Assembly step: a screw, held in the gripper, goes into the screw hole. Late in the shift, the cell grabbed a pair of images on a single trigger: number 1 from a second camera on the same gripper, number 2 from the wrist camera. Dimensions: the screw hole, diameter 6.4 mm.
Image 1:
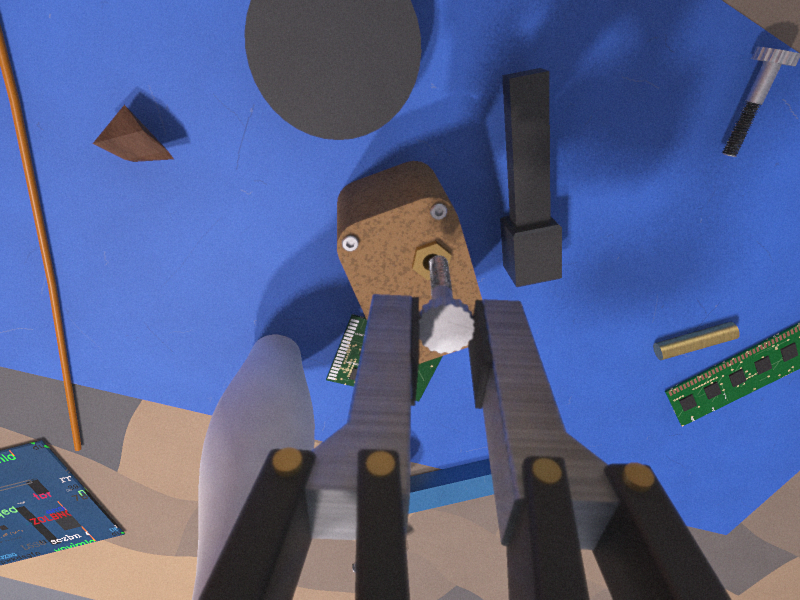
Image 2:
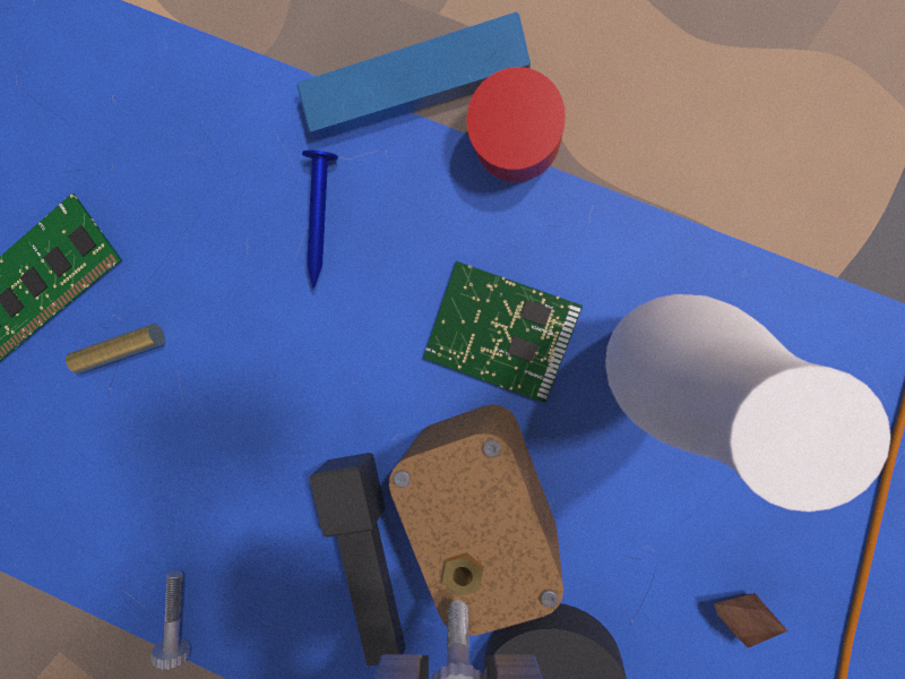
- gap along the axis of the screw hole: 10 mm
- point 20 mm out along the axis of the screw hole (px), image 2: (453, 613)
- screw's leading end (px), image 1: (438, 263)
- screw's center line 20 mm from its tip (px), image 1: (442, 295)
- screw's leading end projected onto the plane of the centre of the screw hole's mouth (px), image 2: (462, 590)
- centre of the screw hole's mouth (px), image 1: (432, 262)
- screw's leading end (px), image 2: (457, 609)
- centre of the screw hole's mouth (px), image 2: (462, 576)
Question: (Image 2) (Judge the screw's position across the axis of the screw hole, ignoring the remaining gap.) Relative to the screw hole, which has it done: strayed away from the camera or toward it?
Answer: away
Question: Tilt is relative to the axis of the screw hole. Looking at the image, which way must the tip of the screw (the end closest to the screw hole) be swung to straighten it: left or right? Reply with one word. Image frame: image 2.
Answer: right
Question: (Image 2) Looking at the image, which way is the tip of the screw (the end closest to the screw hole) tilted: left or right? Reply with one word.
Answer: left
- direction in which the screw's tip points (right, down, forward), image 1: [0.01, -0.51, 0.86]
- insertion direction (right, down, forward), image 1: [-0.11, -0.52, 0.85]
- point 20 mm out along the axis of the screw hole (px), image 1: (442, 292)
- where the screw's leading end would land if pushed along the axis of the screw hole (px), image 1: (433, 249)
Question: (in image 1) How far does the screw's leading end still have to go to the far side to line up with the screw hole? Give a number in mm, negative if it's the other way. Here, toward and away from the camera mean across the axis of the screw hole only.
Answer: 4
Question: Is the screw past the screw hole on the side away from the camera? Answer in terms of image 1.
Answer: No
